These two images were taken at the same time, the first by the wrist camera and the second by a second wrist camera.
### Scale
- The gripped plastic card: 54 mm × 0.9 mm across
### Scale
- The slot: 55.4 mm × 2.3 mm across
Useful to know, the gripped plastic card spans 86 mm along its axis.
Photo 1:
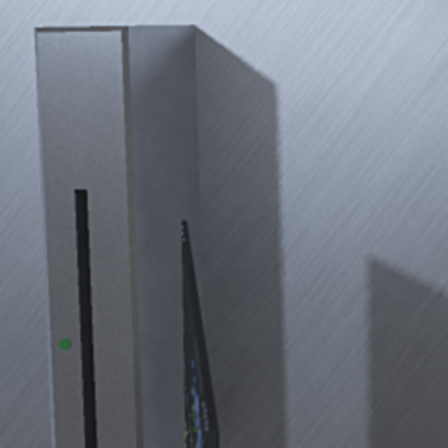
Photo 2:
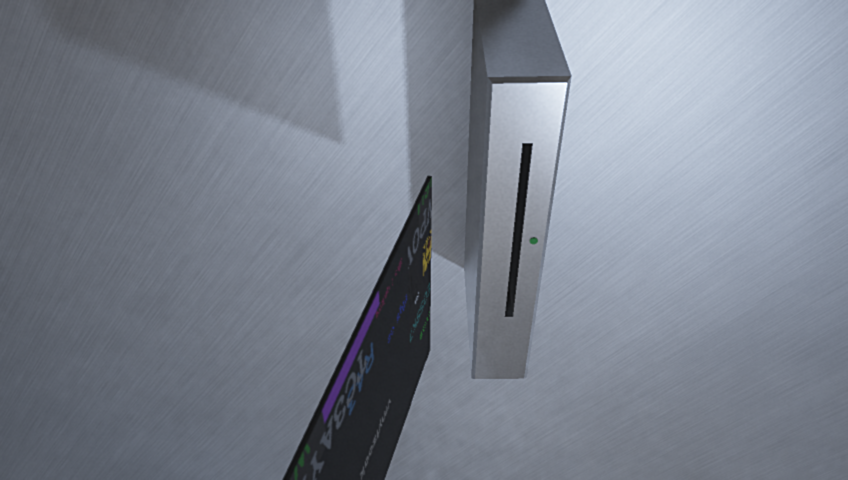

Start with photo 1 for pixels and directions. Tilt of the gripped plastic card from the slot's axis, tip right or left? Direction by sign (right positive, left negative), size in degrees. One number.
-16
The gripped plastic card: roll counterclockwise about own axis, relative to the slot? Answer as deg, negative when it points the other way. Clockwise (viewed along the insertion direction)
-1
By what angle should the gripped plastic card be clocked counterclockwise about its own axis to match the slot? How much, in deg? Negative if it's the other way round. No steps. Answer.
1
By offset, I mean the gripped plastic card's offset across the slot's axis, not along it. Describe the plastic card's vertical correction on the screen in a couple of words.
Move it up
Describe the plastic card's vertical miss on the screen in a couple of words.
Too far down
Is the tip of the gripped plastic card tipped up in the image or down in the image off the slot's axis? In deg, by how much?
0 degrees
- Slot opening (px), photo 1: (87, 343)
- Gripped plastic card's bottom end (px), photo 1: (186, 381)
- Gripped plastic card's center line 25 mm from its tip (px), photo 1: (192, 444)
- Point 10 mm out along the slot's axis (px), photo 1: (65, 363)
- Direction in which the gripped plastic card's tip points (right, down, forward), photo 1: [-0.28, -0.06, 0.96]
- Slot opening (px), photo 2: (517, 240)
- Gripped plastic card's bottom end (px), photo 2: (429, 273)
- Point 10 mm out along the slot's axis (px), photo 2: (521, 269)
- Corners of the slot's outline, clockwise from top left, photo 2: (522, 143), (532, 143), (513, 316), (504, 316)
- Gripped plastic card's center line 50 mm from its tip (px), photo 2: (348, 476)
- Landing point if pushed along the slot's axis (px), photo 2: (429, 234)
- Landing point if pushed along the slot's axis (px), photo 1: (205, 354)
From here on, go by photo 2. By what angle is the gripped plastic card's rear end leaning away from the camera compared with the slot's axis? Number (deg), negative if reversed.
-2
